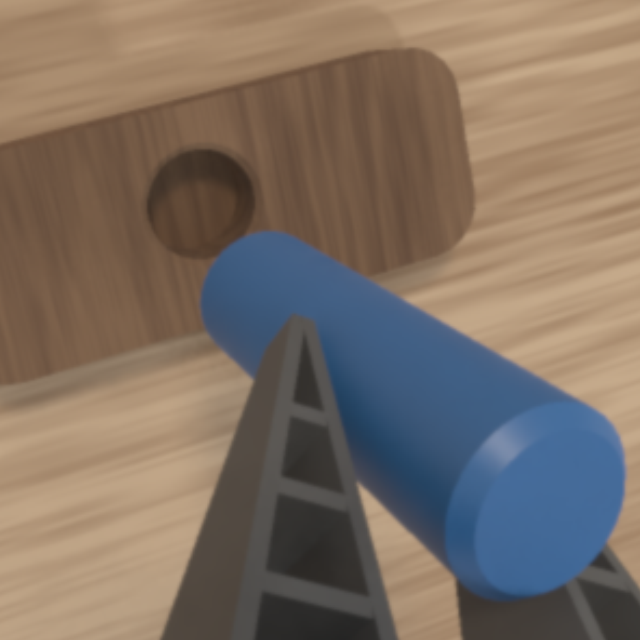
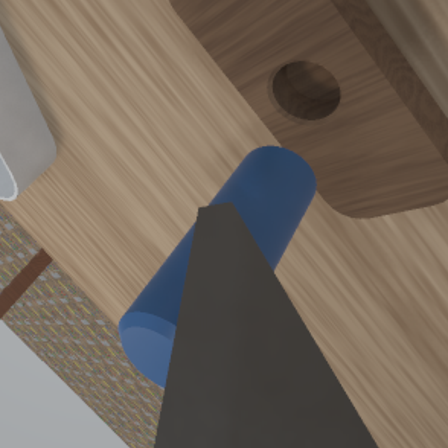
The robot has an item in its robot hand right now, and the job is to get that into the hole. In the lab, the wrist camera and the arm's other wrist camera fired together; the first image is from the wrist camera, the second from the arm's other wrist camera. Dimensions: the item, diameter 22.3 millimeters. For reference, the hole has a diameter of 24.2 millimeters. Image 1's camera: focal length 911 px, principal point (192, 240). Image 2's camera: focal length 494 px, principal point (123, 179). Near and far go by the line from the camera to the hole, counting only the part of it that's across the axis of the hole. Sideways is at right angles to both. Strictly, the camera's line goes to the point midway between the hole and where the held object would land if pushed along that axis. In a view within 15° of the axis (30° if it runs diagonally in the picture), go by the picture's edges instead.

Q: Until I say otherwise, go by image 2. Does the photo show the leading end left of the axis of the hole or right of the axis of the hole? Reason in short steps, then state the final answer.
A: Leading end at (279, 175), hole at (303, 93)
Gap along the axis ≈ 44.6 mm
Pushed straight in, it lands at (329, 94)
Its miss has a component of 22.3 px right
Scale that way ≈ 2.96 px/mm
Offset = 22.3 / 2.96 = 7.5 mm
Answer: right

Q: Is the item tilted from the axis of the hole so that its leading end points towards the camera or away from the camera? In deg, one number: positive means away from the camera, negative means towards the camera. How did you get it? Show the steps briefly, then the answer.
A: If it were straight, the item would be seen about 46° from end-on
It's seen about 38° from end-on
Its tail end leans 46 - 38 = 8° towards the camera, so its leading end points away from the camera
Answer: 8

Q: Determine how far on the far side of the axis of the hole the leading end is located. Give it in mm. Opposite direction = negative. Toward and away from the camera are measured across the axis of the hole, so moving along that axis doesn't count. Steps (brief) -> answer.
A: Image 2: leading end at (279, 175), hole at (303, 93)
Image 1: leading end at (257, 292), hole at (203, 205)
Let g be the gap along the axis, d the offset away from image 2's camera, and s the offset to the right in image 2
s ≈ 7.5 mm
In image 2 it looks 23.1 mm out along the axis: 0.61 g + 0.79 d - 0.03 s = 23.1
In image 1 it looks 14.9 mm out along the axis: 0.29 g - 0.9 d - 0.33 s = 14.9
Solving: g = 44.6 mm, d = -4.9 mm
Answer: -4.9
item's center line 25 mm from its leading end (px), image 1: (329, 345)
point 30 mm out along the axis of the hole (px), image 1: (245, 227)
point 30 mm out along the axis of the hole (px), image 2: (270, 143)
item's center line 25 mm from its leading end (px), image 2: (246, 226)
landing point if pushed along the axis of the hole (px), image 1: (192, 245)

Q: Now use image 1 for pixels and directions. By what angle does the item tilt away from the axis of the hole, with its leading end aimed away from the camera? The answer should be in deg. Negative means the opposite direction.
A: -8

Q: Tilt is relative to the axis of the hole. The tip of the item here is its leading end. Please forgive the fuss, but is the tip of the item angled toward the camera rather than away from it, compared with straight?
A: Yes
